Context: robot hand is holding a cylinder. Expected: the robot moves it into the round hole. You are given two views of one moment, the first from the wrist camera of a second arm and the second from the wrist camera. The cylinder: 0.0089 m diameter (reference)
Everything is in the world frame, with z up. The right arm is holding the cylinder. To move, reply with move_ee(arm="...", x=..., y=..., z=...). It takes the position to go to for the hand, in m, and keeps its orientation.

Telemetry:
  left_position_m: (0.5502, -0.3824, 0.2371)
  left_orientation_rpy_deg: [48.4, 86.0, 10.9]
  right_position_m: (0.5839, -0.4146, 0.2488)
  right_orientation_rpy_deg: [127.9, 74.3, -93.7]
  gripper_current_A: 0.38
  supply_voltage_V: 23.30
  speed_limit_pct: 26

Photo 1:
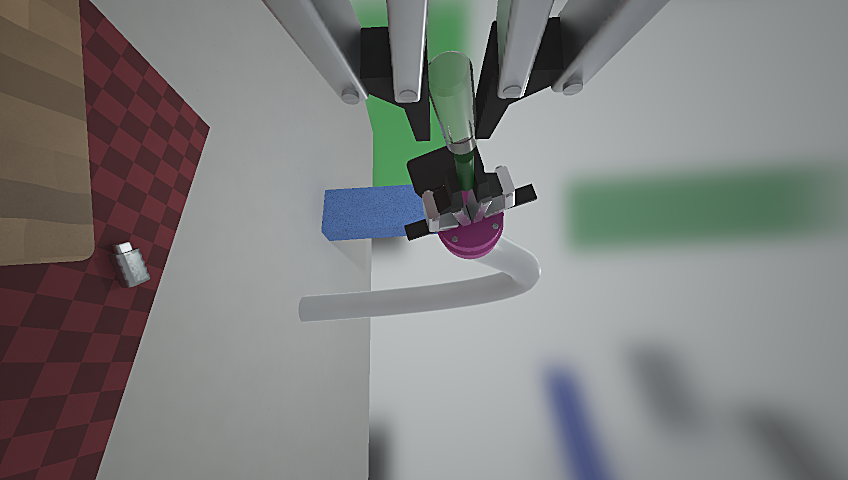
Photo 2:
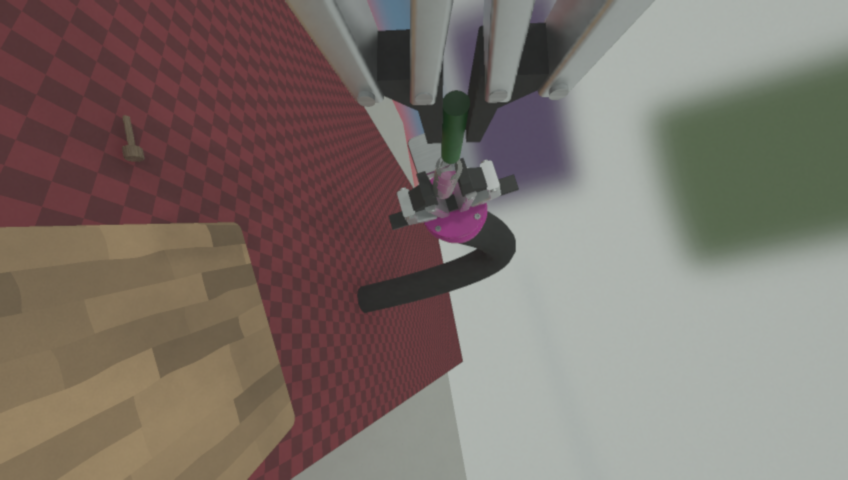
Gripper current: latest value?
0.38 A
